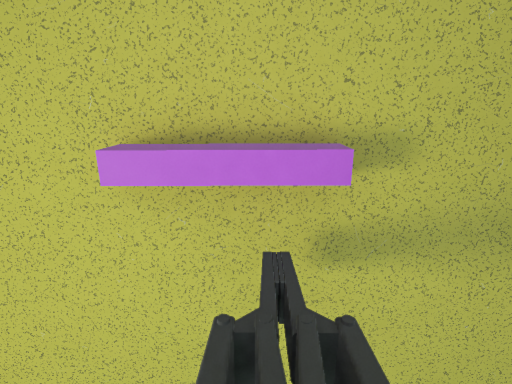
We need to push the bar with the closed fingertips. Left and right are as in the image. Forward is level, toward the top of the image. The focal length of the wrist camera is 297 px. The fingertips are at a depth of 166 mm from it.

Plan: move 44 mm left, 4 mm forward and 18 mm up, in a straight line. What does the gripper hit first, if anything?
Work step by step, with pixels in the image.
Path of the gripper's tip: [275, 270] to [190, 280]
Height above the table: 20 mm to 38 mm
Nothing is in the way.
Answer: Nothing

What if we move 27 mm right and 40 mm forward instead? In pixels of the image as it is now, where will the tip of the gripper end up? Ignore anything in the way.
[329, 202]

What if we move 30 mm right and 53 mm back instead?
[323, 347]

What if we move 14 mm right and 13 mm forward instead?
[301, 248]
